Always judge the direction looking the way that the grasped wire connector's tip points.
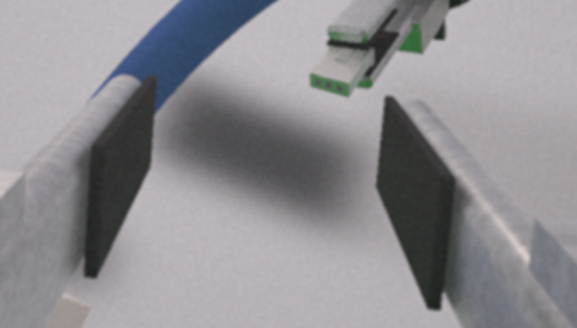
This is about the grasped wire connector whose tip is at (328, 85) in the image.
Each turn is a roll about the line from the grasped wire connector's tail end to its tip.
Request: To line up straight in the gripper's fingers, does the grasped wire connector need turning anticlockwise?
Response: No
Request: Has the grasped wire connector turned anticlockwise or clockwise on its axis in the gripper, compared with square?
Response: Anticlockwise
